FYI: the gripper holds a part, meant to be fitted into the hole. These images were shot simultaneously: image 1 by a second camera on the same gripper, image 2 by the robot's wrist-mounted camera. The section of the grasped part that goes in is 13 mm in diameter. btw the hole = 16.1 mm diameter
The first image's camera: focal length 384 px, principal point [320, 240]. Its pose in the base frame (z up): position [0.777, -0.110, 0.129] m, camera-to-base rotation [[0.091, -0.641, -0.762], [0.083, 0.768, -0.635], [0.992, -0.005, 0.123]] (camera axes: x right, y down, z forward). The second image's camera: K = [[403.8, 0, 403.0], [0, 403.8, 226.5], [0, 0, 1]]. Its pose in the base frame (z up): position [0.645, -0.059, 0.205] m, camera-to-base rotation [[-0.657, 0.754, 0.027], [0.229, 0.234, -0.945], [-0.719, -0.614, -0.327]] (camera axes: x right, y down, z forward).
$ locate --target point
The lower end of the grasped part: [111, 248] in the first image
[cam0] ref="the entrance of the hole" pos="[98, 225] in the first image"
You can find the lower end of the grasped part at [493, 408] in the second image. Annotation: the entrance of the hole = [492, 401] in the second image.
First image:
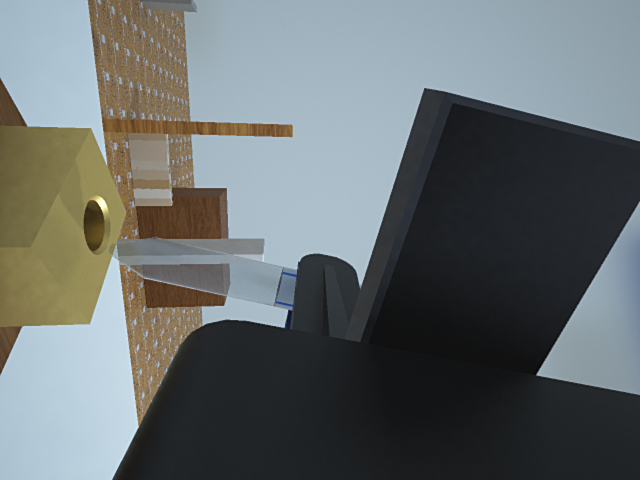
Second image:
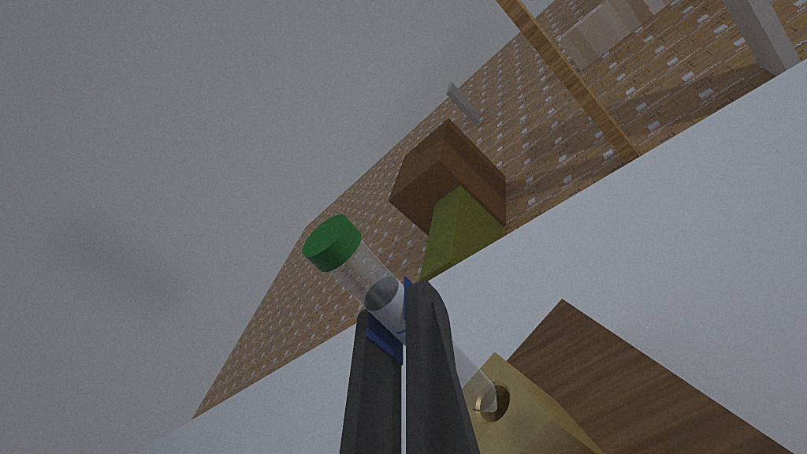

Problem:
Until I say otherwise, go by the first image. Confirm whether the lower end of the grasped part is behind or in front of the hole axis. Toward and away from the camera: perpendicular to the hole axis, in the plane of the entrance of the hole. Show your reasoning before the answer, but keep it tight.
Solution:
The first image: tip at [111, 248], hole at [98, 225]
The second image: tip at [493, 408], hole at [492, 401]
Let g be the gap along the axis, d the offset away from the first image's camera, and s the offset downward in the first image
s ≈ 7.3 mm
In the first image it looks 3.3 mm out along the axis: 0.92 g + 0.39 d - 0.01 s = 3.3
In the second image it looks 1.7 mm across the axis (down is positive): -0.9 d - 0.43 s = 1.7
Solving: g = 5.9 mm, d = -5.4 mm
Final answer: In front
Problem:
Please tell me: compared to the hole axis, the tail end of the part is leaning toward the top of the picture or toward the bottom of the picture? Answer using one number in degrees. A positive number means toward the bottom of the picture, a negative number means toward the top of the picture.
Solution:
14
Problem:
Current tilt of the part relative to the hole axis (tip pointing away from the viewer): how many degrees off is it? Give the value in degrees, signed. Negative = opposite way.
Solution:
0
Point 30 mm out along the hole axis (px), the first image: [196, 225]
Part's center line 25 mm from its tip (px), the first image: [194, 267]
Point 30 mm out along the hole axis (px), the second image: [444, 366]
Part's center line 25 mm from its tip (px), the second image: [463, 377]
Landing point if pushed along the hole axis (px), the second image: [503, 415]
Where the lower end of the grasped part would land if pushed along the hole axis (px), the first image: [90, 249]
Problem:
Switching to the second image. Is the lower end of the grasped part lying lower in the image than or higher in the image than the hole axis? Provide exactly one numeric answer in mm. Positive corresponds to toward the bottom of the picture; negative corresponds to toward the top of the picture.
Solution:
1.7
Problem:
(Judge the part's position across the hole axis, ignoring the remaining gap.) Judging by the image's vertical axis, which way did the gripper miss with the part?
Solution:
Down
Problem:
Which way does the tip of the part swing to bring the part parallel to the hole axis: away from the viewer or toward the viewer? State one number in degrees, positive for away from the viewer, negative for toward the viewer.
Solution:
-12
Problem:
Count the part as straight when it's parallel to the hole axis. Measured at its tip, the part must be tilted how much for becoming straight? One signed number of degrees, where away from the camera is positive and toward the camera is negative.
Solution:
-12°
